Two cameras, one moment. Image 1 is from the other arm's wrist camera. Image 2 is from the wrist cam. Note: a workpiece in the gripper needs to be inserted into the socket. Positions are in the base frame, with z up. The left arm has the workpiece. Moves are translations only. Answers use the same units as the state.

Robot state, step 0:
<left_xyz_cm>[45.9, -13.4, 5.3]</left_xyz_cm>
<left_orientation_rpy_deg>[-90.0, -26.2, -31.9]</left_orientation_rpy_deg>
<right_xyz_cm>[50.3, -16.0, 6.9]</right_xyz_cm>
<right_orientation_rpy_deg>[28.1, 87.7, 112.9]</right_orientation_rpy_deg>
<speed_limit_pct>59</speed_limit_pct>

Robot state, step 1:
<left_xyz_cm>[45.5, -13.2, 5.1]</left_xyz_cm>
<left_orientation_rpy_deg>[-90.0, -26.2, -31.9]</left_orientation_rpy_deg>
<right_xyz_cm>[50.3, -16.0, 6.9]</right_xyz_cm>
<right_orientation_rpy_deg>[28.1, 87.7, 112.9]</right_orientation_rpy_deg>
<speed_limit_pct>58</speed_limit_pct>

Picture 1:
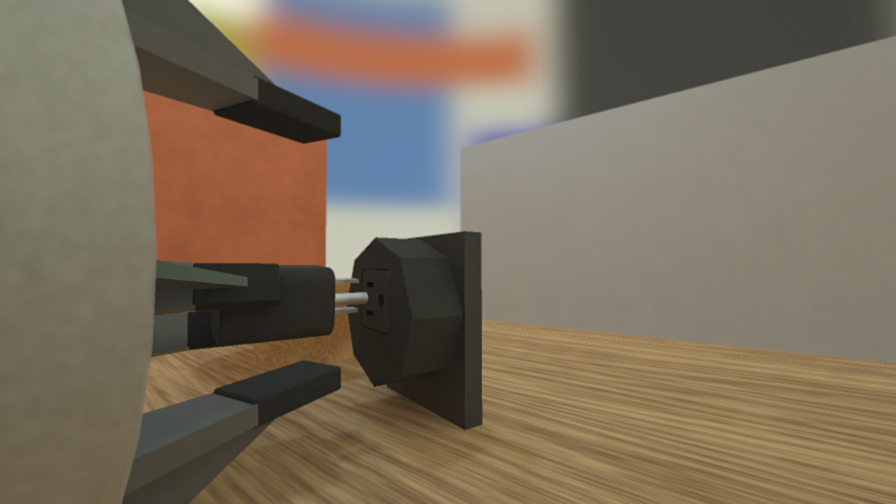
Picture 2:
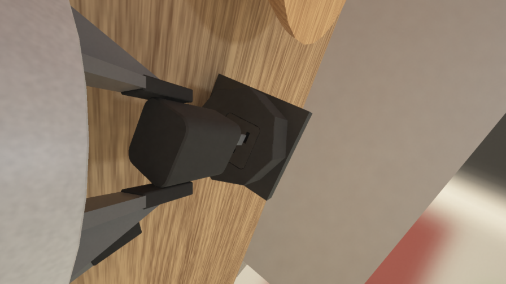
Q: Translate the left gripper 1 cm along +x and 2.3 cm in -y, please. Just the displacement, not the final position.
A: [1.0, -2.3, 0.0]
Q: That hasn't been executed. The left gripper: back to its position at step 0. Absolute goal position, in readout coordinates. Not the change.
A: [45.9, -13.4, 5.3]
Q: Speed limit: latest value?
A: 58%
